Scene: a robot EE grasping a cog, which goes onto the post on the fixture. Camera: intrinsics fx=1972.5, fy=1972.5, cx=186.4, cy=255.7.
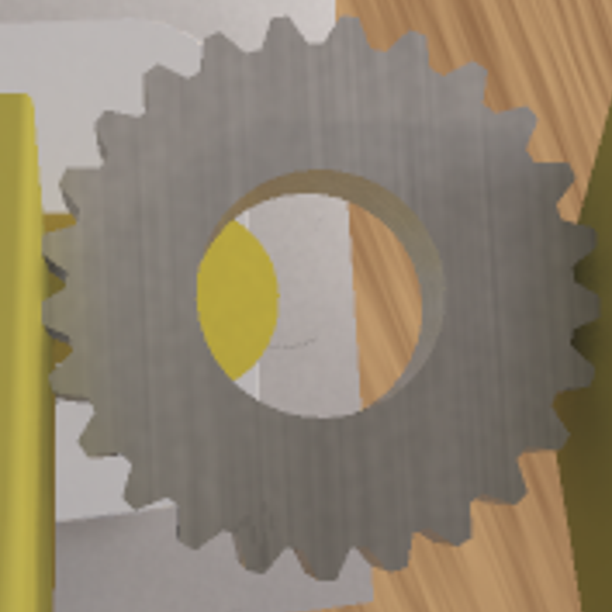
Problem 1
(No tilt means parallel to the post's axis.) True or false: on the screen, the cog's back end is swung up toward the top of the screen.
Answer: True

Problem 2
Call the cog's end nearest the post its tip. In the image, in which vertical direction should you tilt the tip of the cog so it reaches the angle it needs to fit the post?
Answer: Up

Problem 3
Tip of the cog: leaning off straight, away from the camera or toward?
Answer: Away

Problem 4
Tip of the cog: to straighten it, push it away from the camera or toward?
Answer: Toward

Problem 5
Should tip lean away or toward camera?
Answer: toward
